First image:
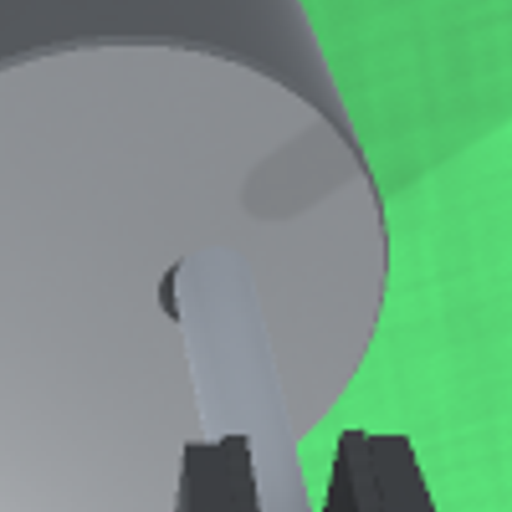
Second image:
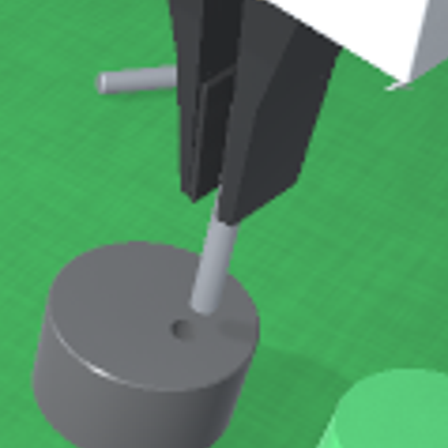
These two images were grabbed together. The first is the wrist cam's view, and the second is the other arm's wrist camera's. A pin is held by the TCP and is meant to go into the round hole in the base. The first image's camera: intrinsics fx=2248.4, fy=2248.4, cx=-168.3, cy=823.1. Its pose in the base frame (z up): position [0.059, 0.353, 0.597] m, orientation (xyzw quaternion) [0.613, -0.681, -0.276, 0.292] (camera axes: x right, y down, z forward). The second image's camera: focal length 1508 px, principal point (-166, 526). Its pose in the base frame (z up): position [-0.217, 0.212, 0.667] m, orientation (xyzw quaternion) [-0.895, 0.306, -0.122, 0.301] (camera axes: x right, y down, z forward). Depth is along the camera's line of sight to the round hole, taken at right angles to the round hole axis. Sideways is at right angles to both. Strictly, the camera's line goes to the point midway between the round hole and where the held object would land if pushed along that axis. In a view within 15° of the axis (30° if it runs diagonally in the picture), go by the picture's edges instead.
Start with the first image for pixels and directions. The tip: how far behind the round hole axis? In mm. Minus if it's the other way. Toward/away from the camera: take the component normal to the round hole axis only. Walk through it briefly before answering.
The first image: tip at (211, 276), round hole at (199, 289)
The second image: tip at (203, 306), round hole at (185, 330)
Let g be the gap along the axis, d the offset away from the first image's camera, and s the offset to the right in the first image
s ≈ 1.0 mm
In the first image it looks -0.5 mm out along the axis: 0.59 g + 0.81 d = -0.5
In the second image it looks 5.3 mm out along the axis: 0.74 g - 0.65 d - 0.18 s = 5.3
Solving: g = 4.2 mm, d = -3.7 mm
Answer: -3.7
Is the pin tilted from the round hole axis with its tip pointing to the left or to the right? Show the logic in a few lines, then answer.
Tip at (211, 276)
20 mm back along its center line: (256, 469)
If it were straight, that would be at (269, 464)
The difference has a component of 13.9 px to the left
At about 16.97 px/mm, that's 13.9 / 16.97 = 0.8 mm
Its back end leans asin(0.8 / 20) = 2° that way, so its tip points to the right
Answer: right
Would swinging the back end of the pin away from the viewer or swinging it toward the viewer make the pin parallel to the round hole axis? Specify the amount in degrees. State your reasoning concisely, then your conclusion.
Tip at (211, 276)
20 mm back along its center line: (256, 469)
If it were straight, that would be at (269, 464)
The difference has a component of 0.6 px away from the viewer
At about 12.61 px/mm, that's 0.6 / 12.61 = 0.0 mm
Its back end leans asin(0.0 / 20) = 0° that way
Answer: 0°
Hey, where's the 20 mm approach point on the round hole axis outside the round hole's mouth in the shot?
(253, 471)
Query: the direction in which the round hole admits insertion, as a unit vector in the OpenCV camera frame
[-0.06, -0.73, 0.68]
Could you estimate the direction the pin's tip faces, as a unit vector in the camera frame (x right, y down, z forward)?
[-0.02, -0.75, 0.67]
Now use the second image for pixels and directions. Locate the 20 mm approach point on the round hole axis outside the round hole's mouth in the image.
(209, 250)
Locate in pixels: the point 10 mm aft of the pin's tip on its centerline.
(214, 265)
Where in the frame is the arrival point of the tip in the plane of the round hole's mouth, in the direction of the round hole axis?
(198, 322)
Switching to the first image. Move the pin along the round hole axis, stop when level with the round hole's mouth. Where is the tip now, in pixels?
(201, 241)
